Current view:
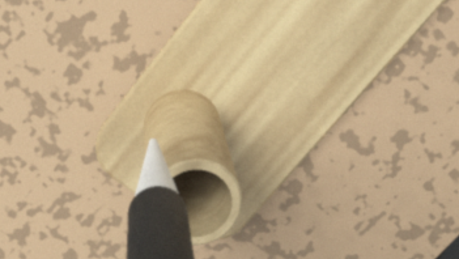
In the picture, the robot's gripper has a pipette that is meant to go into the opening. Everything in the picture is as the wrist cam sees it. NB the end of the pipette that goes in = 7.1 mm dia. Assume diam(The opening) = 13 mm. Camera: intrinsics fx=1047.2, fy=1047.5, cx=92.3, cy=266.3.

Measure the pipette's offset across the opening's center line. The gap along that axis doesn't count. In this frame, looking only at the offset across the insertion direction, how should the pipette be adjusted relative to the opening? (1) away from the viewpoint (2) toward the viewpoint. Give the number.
1

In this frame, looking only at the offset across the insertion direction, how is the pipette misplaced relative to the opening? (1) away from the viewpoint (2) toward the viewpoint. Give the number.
2

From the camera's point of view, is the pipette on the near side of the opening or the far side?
The near side.

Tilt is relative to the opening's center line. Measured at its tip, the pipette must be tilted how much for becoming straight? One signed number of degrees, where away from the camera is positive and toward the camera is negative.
-5°

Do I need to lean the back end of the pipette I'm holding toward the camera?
No.

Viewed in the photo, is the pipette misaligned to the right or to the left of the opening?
Left

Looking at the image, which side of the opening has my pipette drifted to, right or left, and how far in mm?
Left, 5.8 mm

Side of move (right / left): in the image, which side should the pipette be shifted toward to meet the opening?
Right
